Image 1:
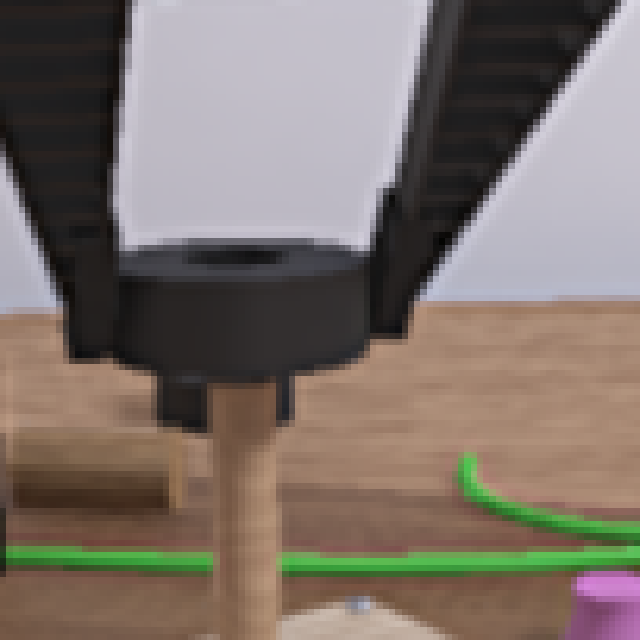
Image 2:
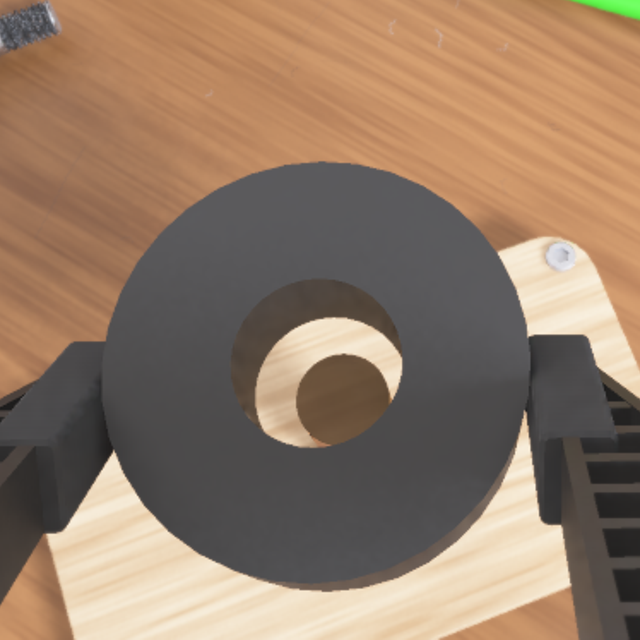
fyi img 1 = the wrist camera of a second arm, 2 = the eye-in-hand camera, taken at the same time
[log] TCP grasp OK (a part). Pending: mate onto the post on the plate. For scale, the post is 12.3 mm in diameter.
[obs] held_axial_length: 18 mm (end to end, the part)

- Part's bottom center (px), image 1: (237, 351)
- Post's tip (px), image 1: (242, 379)
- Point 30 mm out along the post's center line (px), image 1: (239, 220)
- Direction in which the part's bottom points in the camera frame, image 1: [0.02, 0.99, 0.15]
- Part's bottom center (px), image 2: (332, 392)
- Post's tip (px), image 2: (342, 399)
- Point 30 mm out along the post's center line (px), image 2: (316, 346)
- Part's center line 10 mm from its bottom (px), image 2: (323, 375)
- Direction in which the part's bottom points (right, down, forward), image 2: [0.00, 0.32, 0.95]
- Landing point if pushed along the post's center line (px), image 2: (336, 400)
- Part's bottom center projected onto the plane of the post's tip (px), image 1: (238, 380)
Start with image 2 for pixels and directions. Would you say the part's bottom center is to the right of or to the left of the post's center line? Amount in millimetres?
0.8 mm left
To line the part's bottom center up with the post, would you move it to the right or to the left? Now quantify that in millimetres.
0.8 mm right
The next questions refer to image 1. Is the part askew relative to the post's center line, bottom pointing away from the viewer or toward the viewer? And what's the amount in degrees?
0°
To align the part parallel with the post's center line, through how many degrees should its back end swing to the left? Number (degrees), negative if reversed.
0
